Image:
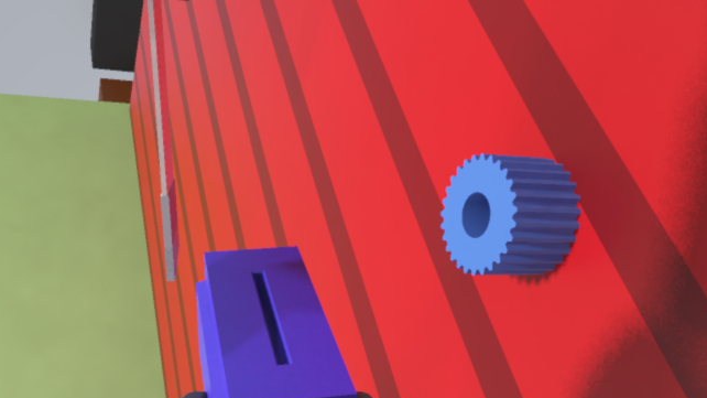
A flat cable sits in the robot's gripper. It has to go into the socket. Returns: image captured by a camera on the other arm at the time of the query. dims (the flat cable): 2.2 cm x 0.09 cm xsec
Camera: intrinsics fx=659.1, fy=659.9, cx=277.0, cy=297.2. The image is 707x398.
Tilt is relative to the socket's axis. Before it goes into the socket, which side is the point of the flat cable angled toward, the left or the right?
It's angled toward the right.

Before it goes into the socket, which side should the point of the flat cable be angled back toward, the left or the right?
It should be angled back toward the left.

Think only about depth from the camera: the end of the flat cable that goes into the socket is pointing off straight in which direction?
Toward the camera

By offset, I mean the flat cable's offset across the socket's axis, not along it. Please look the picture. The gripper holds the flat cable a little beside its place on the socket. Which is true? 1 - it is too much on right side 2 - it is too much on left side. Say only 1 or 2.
2

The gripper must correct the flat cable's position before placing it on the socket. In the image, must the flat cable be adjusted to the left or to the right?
To the right

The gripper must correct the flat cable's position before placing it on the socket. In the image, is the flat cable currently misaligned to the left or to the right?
To the left
